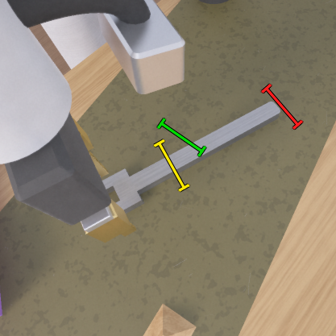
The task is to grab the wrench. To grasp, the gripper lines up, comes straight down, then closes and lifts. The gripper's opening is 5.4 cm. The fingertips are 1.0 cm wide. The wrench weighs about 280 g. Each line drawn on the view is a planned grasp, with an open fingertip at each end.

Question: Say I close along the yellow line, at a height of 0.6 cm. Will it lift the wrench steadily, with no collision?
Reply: Yes.
